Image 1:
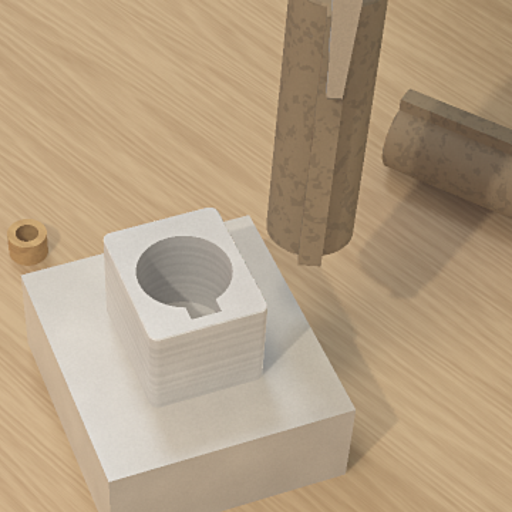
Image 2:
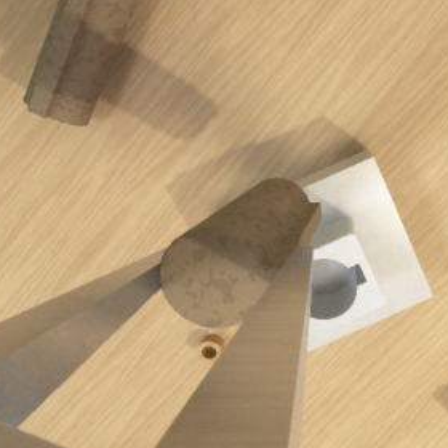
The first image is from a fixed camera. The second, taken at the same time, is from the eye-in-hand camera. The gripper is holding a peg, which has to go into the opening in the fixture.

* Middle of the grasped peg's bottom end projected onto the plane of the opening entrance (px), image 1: (309, 234)
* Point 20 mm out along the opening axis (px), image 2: (324, 307)
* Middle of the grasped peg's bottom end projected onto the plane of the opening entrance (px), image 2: (279, 208)
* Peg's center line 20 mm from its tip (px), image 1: (315, 179)
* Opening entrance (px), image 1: (184, 271)
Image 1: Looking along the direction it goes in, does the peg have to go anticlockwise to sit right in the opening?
Yes
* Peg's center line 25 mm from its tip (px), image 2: (266, 222)
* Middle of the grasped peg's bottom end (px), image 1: (309, 229)
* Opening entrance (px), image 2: (324, 289)
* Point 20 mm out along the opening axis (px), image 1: (185, 226)
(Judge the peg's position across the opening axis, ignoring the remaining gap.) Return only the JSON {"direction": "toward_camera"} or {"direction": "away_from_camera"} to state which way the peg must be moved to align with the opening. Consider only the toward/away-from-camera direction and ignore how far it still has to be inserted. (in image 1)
{"direction": "toward_camera"}
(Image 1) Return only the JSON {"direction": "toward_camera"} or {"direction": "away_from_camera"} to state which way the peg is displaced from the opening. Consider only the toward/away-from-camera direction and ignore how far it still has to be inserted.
{"direction": "away_from_camera"}
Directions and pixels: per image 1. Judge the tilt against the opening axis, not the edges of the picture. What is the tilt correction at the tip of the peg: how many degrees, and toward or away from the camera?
6° away from the camera
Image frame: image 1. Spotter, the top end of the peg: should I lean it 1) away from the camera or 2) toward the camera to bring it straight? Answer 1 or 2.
2
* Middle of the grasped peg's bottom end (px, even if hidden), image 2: (279, 209)
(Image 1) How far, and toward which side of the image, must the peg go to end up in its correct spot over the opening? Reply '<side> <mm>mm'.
left 40mm
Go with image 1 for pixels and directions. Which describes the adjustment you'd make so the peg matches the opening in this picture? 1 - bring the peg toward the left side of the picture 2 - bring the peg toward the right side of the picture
1
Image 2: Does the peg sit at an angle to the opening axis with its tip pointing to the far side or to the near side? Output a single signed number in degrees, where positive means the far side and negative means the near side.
0
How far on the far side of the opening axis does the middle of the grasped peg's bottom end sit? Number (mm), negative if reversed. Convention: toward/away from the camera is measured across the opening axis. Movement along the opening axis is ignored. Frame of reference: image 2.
-36
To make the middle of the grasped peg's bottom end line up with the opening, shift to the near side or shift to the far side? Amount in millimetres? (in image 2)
Far side, 36 mm
